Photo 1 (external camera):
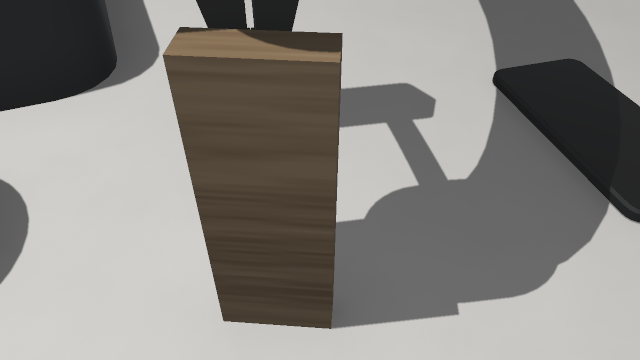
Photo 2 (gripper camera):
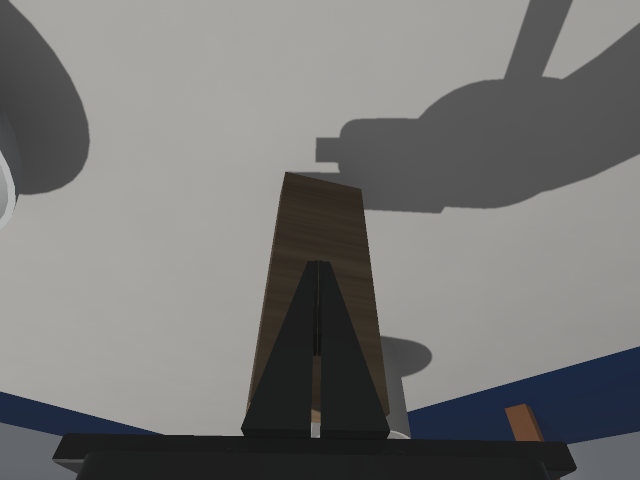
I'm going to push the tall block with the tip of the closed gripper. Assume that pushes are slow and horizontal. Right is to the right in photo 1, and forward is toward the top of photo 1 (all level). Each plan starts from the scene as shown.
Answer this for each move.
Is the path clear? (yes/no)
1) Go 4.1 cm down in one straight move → no
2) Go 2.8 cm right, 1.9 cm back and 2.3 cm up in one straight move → no
